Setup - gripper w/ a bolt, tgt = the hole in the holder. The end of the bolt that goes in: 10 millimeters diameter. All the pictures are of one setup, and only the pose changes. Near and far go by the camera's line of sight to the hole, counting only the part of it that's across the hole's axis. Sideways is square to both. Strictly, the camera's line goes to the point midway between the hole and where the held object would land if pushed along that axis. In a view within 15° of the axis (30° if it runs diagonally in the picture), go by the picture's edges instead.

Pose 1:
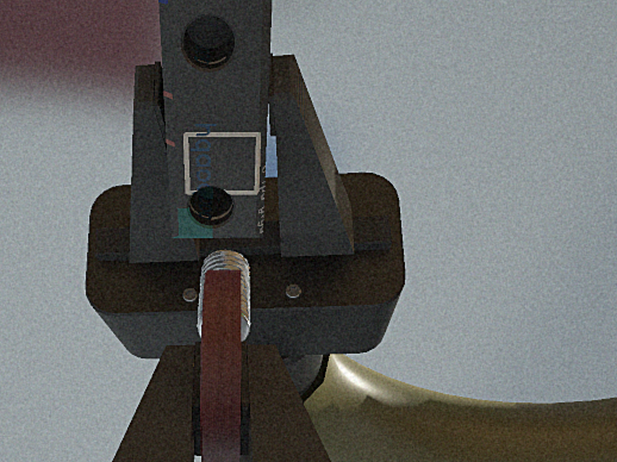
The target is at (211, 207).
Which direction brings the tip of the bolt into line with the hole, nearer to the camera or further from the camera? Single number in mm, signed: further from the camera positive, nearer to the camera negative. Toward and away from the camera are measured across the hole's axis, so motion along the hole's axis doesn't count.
2.2
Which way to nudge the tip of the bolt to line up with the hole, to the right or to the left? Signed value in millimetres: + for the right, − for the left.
-3.3
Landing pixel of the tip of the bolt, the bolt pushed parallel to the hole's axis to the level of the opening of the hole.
(225, 199)

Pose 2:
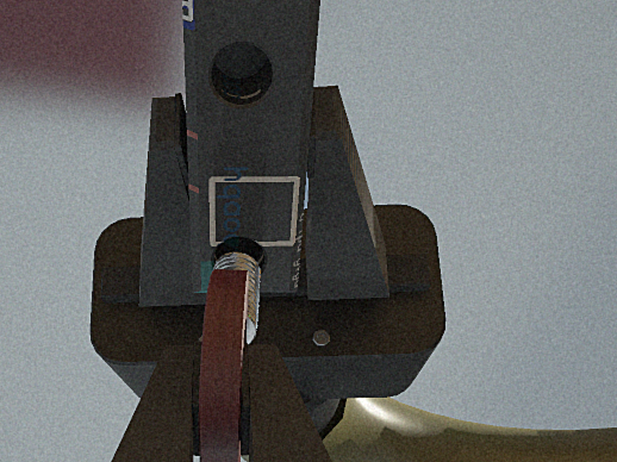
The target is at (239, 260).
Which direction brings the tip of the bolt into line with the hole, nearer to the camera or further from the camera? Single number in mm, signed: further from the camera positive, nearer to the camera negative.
-1.4
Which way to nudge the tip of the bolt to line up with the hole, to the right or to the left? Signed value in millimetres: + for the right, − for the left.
0.6
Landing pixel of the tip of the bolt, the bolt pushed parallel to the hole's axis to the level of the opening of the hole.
(236, 265)

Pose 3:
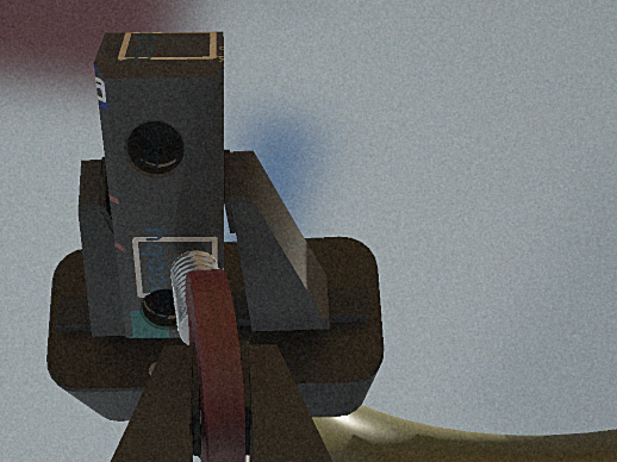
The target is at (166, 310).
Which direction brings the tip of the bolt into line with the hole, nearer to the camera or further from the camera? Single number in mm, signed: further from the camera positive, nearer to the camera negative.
13.7
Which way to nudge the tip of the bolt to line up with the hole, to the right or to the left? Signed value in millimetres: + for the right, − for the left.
-5.3
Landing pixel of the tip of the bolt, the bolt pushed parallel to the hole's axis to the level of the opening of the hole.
(194, 260)

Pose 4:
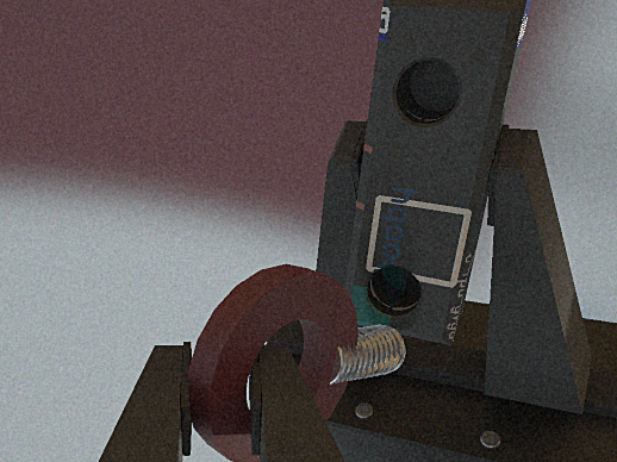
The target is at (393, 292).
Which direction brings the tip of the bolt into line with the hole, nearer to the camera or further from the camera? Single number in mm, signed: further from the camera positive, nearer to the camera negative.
-10.0
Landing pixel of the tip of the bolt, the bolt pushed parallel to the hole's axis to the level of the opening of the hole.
(389, 340)

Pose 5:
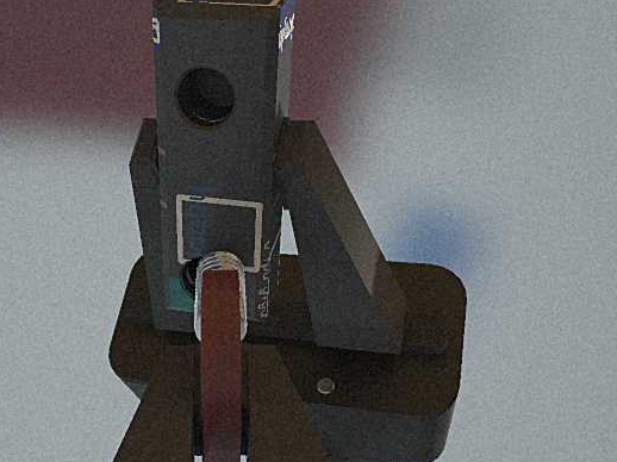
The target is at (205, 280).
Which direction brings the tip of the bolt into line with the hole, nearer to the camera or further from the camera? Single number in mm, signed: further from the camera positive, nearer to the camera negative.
4.9
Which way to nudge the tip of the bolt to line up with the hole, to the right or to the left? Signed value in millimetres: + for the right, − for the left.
-1.7
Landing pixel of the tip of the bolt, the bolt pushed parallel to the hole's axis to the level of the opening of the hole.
(221, 266)

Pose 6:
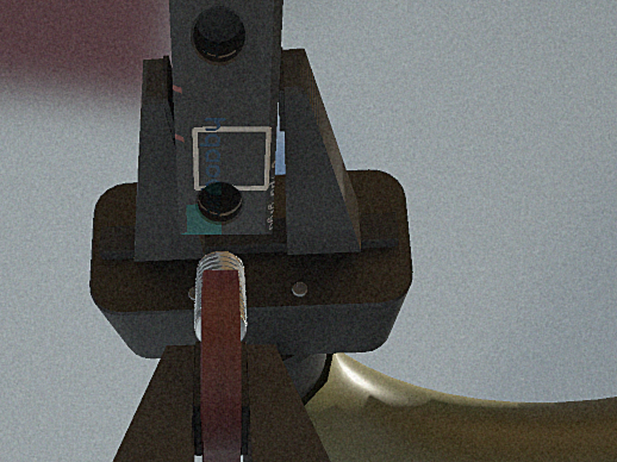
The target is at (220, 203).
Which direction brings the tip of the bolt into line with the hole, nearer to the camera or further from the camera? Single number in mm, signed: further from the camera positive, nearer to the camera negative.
0.0
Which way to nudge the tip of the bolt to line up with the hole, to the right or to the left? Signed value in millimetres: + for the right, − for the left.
0.0
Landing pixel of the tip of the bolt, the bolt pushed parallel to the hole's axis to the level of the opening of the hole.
(220, 203)

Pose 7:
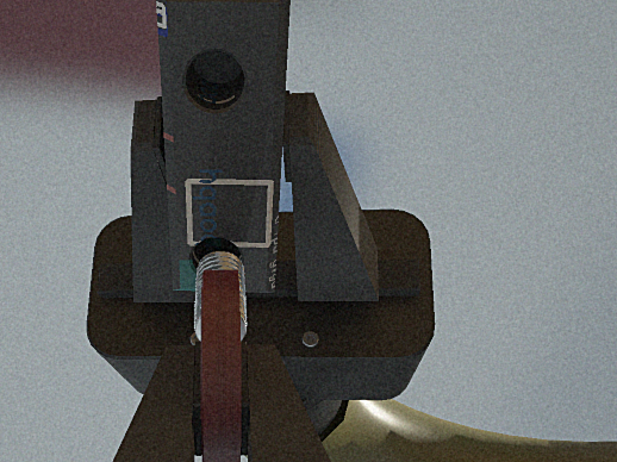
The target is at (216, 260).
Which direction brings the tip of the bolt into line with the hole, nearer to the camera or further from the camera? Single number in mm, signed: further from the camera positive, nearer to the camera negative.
1.2
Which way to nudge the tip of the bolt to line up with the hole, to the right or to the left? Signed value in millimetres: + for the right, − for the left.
-1.0
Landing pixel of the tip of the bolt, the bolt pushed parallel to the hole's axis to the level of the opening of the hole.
(221, 255)

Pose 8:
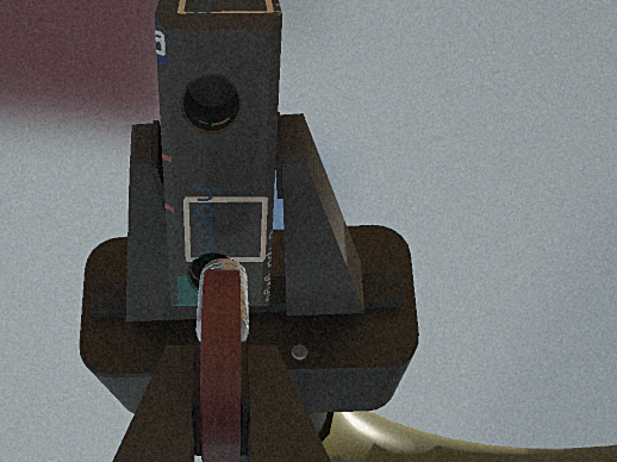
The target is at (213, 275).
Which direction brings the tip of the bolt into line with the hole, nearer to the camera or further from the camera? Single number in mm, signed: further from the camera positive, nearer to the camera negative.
4.7
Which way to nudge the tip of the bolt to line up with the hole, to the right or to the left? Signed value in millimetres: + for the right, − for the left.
-2.1
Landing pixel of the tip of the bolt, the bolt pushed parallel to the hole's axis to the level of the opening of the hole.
(223, 256)
